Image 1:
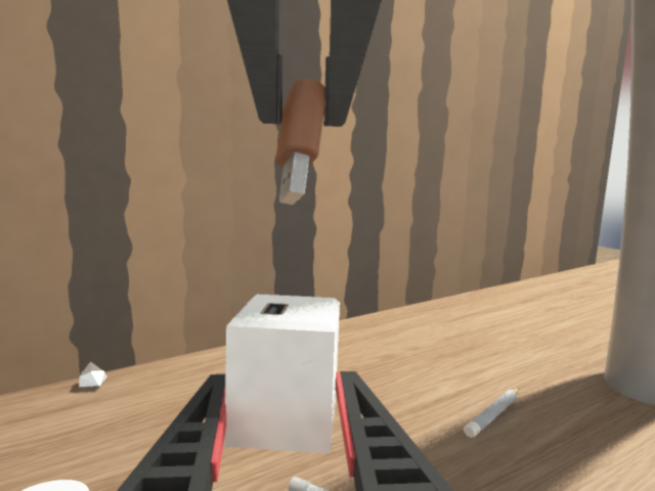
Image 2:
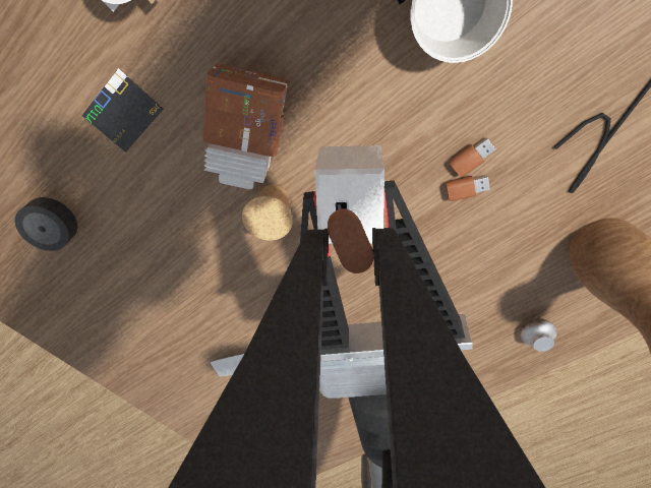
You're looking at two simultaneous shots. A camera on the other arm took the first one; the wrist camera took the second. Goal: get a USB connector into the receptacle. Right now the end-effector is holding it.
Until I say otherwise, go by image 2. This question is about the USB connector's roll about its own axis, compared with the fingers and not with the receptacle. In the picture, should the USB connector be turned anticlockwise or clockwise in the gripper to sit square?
clockwise
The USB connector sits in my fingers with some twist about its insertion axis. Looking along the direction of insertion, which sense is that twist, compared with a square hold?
Counterclockwise
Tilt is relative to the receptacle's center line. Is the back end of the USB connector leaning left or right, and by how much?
Right, 2°
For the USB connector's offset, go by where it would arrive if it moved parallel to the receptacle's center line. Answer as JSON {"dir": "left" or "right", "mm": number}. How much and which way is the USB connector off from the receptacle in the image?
{"dir": "right", "mm": 2.4}
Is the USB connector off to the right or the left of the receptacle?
It's off to the right.
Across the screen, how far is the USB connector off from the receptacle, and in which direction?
2.4 mm to the right
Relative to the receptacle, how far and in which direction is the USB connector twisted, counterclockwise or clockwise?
It's twisted 22° counterclockwise.
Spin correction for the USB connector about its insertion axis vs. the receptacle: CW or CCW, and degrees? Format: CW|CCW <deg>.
CW 22
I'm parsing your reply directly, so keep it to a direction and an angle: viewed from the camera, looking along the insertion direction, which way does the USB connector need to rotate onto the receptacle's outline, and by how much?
clockwise 22°
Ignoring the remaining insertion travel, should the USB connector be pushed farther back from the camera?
Yes.
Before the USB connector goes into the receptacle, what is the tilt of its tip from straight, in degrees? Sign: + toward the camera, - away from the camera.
-21°
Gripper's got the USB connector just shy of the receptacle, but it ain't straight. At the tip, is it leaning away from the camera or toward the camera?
Away
